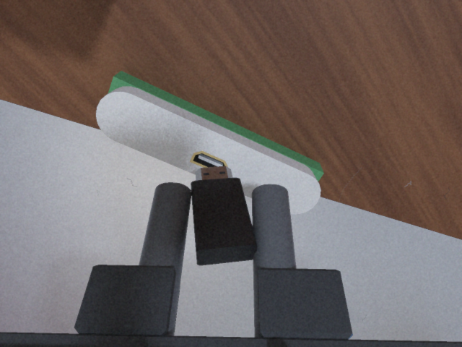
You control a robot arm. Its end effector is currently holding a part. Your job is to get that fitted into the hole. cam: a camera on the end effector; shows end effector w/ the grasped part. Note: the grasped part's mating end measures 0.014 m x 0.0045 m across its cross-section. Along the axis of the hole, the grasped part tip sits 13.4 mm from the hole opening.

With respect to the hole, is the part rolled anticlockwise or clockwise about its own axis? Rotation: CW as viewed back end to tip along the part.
Anticlockwise

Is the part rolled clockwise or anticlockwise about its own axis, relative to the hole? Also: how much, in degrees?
Anticlockwise, 25°

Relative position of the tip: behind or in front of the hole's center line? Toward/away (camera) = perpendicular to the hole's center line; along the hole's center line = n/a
In front

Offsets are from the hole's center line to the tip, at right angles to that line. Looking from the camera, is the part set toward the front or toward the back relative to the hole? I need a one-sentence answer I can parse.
It is set toward the front.

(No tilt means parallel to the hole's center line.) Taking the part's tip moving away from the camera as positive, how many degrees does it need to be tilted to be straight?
14°

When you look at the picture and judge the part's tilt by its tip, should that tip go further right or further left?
The tip should go further right.

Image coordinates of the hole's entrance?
(210, 162)

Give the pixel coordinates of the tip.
(213, 170)

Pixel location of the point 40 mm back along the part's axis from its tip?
(226, 255)

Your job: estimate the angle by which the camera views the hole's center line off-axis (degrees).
24°

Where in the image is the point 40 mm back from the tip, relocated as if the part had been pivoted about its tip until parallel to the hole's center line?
(207, 230)

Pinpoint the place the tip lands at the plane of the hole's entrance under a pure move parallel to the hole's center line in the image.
(214, 157)

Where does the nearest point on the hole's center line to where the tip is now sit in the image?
(208, 176)
